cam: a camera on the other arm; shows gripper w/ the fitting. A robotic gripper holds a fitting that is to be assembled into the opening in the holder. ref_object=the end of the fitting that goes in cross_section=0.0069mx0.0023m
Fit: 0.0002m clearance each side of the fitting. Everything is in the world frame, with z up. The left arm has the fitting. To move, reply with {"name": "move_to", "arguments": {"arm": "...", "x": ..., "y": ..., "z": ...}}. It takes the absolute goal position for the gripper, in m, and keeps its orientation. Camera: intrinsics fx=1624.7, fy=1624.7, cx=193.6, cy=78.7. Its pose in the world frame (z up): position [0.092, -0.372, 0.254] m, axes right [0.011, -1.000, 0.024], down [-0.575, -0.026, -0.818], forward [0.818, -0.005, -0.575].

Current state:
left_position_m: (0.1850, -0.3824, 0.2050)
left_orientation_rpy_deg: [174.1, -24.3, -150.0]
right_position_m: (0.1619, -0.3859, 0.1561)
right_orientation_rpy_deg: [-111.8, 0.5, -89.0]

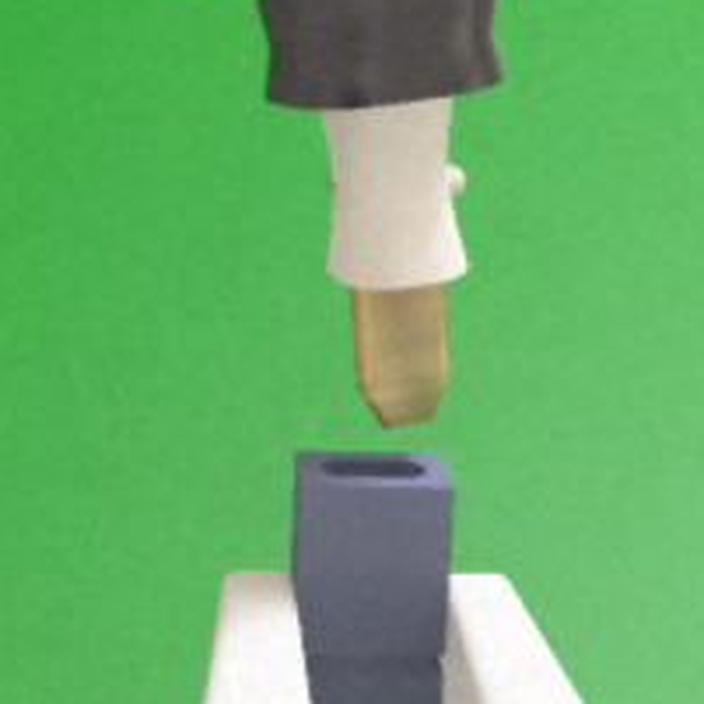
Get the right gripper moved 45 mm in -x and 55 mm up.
{"name": "move_to", "arguments": {"arm": "right", "x": 0.1169, "y": -0.3859, "z": 0.2111}}
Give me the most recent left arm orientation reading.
[174.1, -24.3, -150.0]
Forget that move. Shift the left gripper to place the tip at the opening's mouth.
{"name": "move_to", "arguments": {"arm": "left", "x": 0.1819, "y": -0.3799, "z": 0.2037}}
